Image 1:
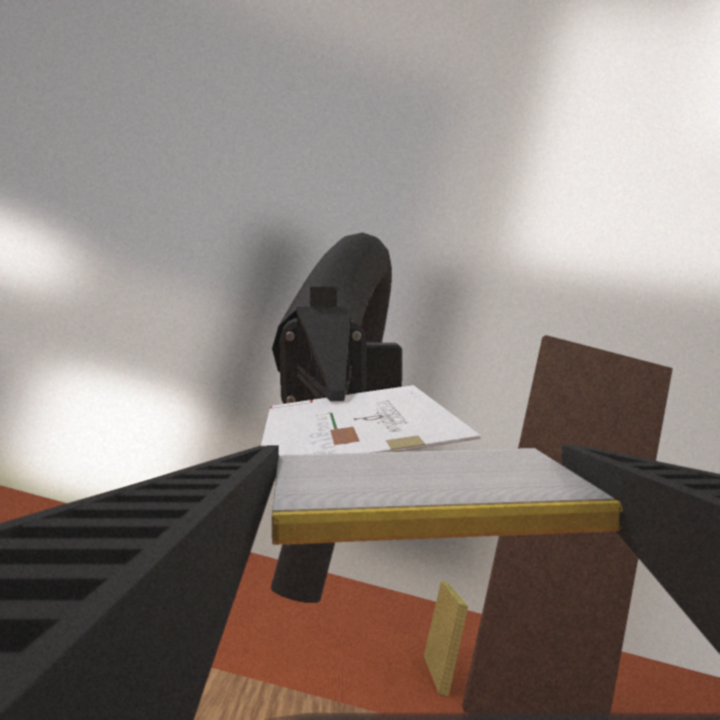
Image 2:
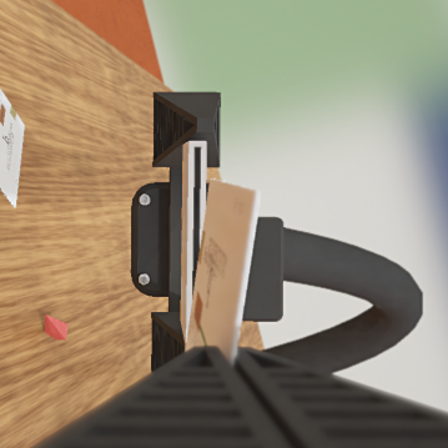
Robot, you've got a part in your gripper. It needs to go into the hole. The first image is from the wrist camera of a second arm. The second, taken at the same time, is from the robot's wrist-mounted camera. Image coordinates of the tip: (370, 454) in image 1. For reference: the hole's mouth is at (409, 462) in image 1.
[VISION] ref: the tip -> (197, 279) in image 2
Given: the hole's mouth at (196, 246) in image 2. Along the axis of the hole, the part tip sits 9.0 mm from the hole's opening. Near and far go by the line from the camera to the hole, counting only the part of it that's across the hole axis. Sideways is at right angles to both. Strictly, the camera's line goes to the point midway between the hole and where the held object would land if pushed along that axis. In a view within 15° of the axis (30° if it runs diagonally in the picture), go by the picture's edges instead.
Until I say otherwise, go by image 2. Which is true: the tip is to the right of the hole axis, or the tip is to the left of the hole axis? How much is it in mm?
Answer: 0.3 mm left

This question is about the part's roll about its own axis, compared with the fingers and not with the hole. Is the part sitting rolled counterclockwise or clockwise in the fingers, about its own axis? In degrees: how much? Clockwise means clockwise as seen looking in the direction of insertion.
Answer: 7.4 degrees clockwise

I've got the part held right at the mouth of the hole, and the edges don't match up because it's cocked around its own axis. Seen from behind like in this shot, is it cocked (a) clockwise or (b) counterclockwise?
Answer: a

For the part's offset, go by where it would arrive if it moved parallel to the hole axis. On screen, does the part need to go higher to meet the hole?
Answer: Yes
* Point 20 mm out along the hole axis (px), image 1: (395, 441)
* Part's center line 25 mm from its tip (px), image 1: (359, 431)
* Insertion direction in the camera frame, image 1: [0.10, 0.10, -0.99]
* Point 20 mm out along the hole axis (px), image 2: (201, 254)
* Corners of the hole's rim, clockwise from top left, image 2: (194, 148), (201, 148), (198, 342), (191, 342)
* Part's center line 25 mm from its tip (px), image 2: (203, 295)
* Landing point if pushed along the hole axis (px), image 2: (195, 274)
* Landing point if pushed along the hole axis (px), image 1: (374, 464)
